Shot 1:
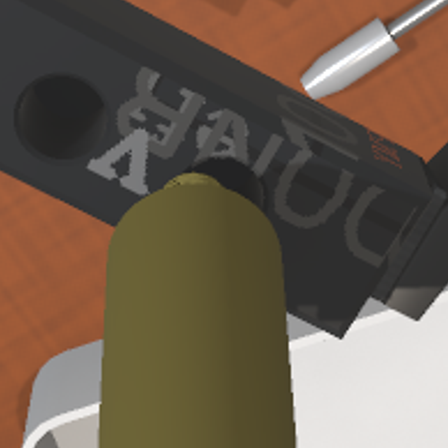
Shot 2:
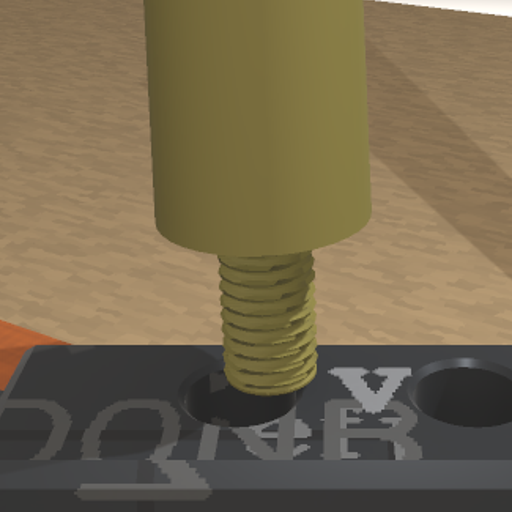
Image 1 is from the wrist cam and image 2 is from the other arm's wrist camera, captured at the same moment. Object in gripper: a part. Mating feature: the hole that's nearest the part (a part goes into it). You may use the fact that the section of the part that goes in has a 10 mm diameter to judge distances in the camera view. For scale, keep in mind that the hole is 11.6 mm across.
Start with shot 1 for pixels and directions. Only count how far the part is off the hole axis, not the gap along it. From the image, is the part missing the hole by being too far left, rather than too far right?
Yes
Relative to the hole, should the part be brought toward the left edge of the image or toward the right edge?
It should be brought toward the right edge.
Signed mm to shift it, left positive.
-3.7 mm
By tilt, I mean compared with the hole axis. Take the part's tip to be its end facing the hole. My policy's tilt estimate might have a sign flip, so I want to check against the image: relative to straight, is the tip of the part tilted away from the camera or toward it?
The tip is tilted toward the camera.
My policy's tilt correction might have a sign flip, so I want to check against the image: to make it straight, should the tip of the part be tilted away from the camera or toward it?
The tip should be tilted away from the camera.
